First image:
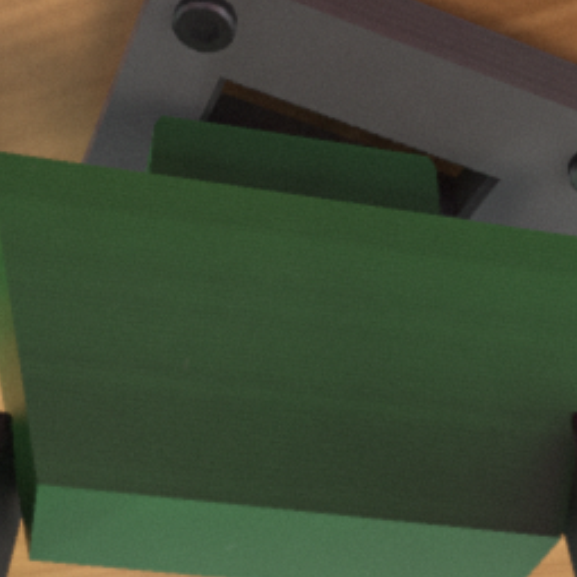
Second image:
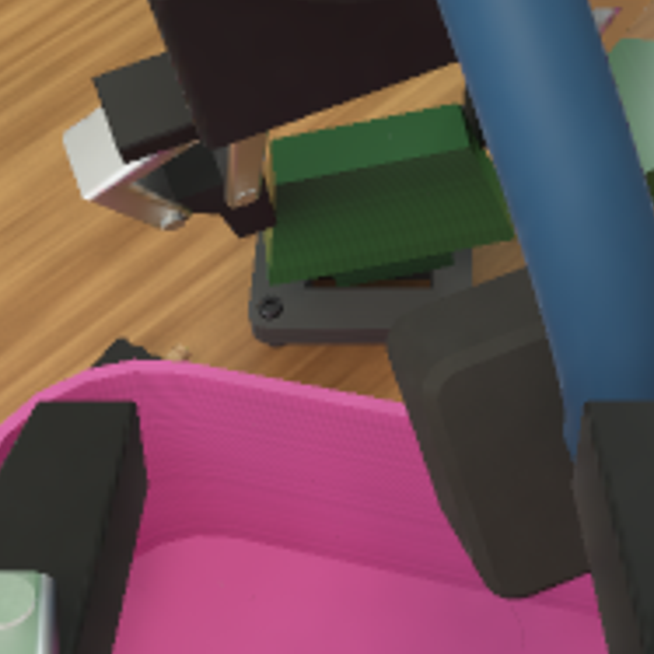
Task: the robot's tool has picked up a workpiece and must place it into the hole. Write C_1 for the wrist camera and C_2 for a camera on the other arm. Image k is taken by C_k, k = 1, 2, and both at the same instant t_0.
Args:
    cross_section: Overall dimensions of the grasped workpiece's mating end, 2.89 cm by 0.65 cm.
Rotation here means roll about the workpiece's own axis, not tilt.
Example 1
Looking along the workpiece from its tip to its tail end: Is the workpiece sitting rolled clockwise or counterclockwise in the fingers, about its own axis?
Counterclockwise
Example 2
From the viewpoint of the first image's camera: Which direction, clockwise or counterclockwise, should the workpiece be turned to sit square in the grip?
Counterclockwise
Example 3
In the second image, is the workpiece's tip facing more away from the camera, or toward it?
Away
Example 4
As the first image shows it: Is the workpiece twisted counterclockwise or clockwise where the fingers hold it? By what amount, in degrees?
Clockwise, 12°
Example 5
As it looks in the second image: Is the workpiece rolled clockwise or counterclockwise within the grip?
Clockwise
